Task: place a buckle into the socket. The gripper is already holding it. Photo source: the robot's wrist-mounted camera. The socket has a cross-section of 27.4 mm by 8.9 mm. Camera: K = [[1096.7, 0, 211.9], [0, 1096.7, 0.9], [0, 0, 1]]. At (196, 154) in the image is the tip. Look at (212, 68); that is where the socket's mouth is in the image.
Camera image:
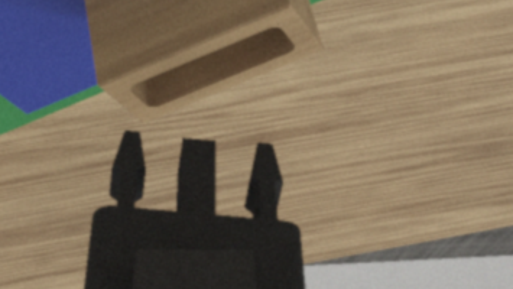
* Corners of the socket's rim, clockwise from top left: (126, 87), (278, 24), (298, 49), (151, 109)
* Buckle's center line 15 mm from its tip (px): (195, 225)
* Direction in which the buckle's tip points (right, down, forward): [0.00, -0.58, 0.81]
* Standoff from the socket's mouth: 14 mm
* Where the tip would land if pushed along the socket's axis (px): (181, 81)
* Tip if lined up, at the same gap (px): (228, 141)
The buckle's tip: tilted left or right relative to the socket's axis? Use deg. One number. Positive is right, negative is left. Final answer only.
8
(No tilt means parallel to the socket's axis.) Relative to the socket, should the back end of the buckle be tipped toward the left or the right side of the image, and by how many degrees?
Toward the right side, 8 degrees
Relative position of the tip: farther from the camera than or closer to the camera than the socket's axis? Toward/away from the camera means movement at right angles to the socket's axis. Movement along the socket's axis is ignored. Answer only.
Farther
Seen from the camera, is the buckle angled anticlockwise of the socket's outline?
No
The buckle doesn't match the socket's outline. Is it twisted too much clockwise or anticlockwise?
clockwise
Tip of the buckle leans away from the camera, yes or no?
Yes
